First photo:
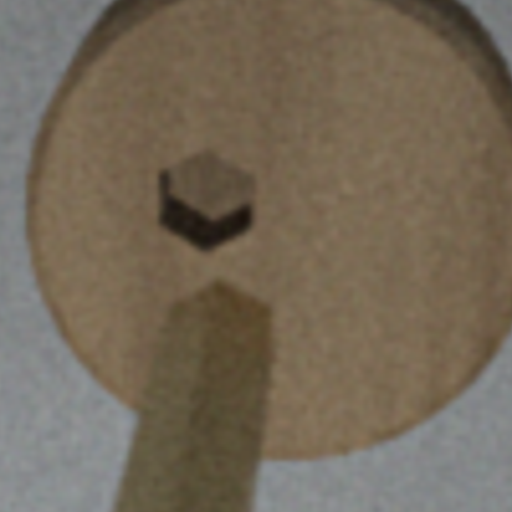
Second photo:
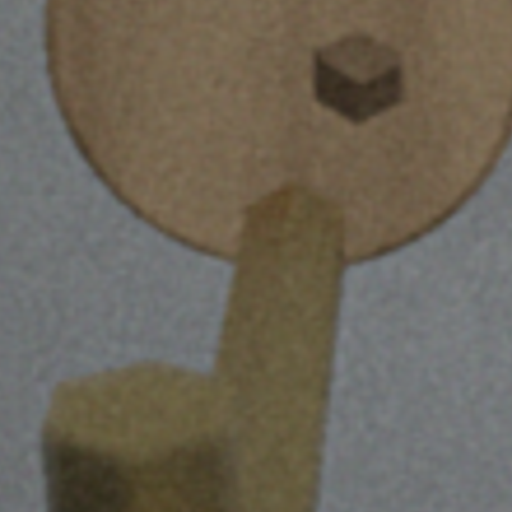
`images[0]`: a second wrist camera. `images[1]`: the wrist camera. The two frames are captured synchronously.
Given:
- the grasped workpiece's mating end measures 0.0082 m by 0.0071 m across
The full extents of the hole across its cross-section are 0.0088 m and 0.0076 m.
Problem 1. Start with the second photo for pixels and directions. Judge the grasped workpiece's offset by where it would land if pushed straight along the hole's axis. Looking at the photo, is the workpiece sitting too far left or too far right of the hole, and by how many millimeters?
Too far left, 3 mm
